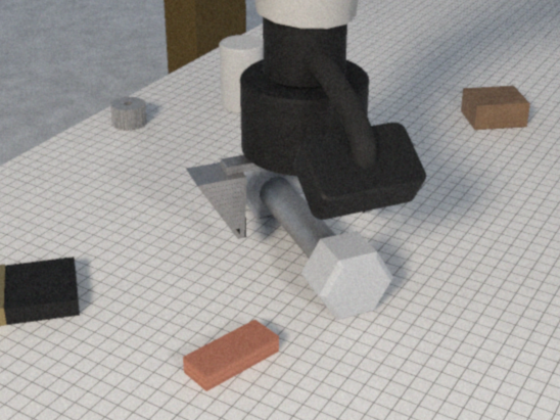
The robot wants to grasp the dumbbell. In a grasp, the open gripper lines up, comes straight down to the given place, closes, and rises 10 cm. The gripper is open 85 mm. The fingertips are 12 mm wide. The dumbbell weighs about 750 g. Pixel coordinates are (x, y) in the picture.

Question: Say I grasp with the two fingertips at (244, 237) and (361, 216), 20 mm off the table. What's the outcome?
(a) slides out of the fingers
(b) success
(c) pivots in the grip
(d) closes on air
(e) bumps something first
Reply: b
